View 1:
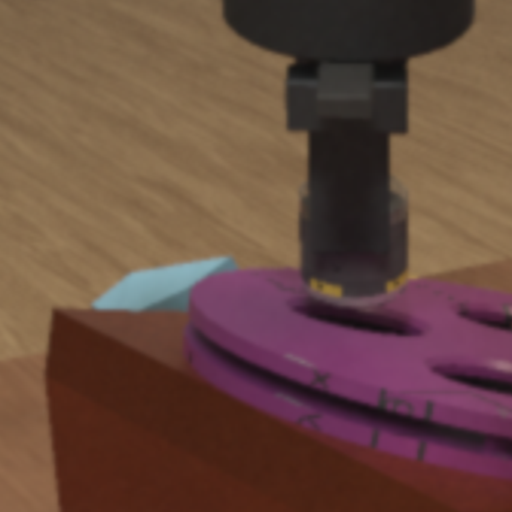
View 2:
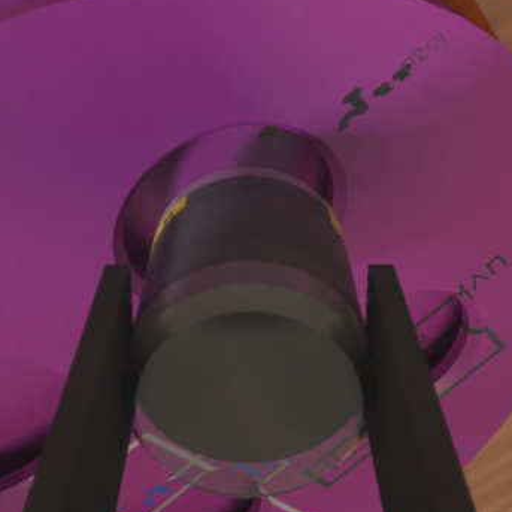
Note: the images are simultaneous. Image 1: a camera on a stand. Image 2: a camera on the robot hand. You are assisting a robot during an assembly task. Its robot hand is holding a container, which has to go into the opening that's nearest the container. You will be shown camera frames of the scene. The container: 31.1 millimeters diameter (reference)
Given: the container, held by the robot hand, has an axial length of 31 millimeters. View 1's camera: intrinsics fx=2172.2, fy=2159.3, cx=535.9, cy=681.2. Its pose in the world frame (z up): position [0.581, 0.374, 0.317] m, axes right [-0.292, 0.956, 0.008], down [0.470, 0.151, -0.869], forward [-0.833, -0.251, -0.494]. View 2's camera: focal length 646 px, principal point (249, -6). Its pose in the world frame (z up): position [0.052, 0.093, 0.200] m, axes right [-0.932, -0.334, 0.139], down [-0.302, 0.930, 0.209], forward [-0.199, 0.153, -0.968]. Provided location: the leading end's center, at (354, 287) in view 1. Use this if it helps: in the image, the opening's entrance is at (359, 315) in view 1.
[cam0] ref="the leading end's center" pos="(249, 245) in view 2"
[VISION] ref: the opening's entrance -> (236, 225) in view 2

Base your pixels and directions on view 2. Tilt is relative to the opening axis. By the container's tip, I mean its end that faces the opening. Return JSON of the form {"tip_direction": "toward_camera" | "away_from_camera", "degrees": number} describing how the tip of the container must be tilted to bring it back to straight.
{"tip_direction": "toward_camera", "degrees": 15}

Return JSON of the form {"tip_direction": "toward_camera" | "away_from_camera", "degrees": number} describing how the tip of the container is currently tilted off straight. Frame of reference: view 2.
{"tip_direction": "away_from_camera", "degrees": 15}

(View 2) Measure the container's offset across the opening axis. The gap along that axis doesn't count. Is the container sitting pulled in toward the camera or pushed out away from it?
Pulled in toward the camera, 2.8 mm.
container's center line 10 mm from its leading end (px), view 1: (354, 255)
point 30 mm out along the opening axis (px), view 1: (377, 214)
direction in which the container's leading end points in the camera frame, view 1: [-0.04, 0.79, 0.61]
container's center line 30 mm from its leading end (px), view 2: (249, 399)
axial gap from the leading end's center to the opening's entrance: 8.0 mm
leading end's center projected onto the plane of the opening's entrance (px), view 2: (236, 212)
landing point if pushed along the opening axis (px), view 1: (349, 314)

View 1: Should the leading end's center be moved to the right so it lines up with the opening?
yes

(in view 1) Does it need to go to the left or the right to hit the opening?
right
